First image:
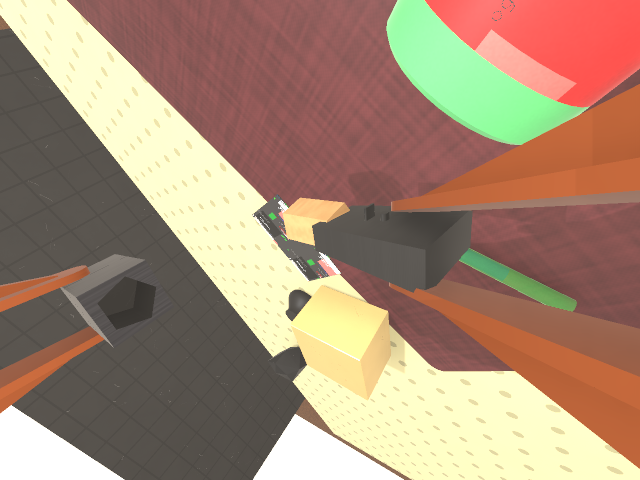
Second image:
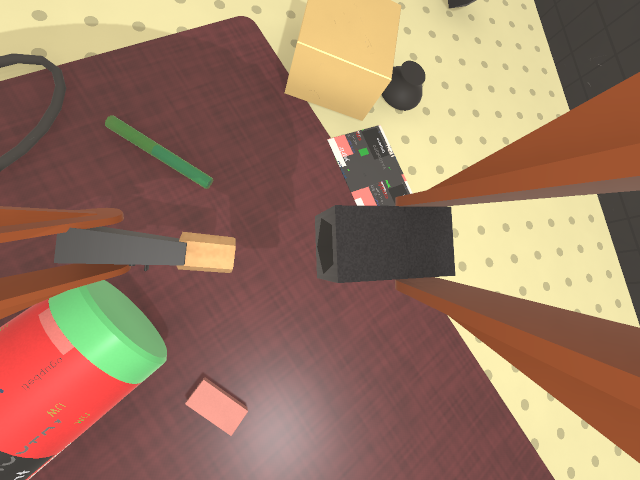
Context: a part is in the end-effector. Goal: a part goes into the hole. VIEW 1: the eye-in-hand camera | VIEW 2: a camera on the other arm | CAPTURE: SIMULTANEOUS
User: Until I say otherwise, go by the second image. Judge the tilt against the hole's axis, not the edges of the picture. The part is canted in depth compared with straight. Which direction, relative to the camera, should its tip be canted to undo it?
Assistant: Toward the camera
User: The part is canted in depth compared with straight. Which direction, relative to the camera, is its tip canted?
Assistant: Away from the camera
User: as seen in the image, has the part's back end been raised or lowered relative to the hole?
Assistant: it's been raised.
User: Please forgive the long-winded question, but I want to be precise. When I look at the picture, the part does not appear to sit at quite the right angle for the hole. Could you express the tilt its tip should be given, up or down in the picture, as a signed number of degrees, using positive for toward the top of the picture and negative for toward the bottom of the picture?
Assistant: +7°
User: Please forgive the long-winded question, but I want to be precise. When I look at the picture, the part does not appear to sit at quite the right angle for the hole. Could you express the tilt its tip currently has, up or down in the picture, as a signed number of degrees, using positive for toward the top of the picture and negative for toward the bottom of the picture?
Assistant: -7°
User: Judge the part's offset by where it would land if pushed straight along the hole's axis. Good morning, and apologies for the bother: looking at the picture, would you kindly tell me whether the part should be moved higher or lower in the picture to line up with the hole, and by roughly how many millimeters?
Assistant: Higher, by 2.5 mm
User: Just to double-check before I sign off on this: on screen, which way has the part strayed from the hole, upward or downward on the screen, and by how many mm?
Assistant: Downward, 2.5 mm
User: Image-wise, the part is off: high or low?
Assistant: Low
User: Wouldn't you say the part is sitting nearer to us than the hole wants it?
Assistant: No
